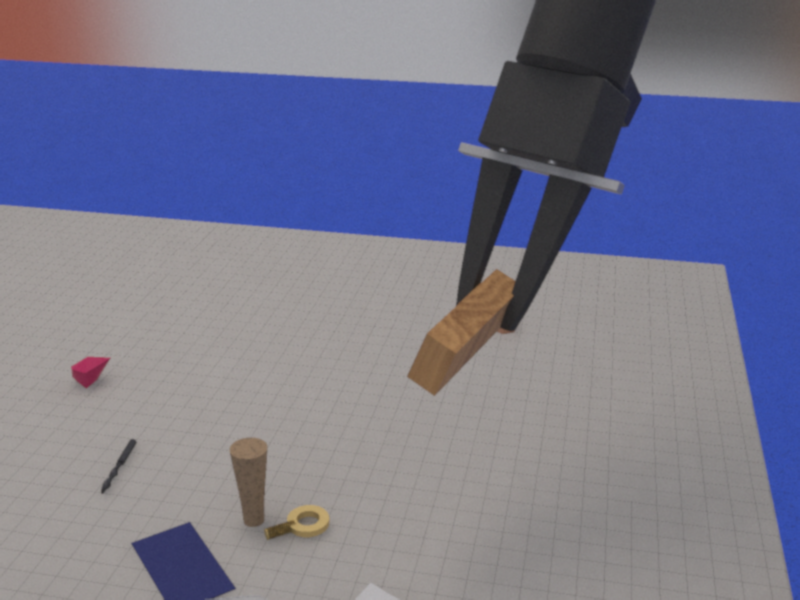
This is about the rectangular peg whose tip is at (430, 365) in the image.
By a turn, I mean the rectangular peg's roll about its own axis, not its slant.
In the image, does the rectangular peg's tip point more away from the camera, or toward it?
Toward
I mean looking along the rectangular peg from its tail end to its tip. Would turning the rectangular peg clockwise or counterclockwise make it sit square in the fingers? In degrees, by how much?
Clockwise, 23°
